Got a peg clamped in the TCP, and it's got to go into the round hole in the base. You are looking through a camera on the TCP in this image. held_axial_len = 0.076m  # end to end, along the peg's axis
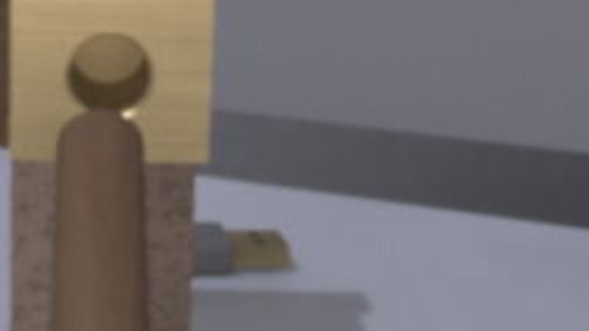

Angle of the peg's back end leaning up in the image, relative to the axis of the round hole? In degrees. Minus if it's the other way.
-22
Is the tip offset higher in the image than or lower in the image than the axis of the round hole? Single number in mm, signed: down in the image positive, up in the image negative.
2.1
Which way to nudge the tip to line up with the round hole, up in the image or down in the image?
Up
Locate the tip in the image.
[100, 145]
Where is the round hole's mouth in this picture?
[109, 77]
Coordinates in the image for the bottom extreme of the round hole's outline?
[109, 116]
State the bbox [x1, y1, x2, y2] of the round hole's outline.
[69, 37, 149, 116]
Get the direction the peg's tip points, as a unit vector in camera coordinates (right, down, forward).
[0.02, -0.58, 0.81]
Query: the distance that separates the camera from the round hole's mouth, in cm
23.1 cm
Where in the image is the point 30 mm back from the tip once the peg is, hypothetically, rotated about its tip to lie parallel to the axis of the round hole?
[102, 213]
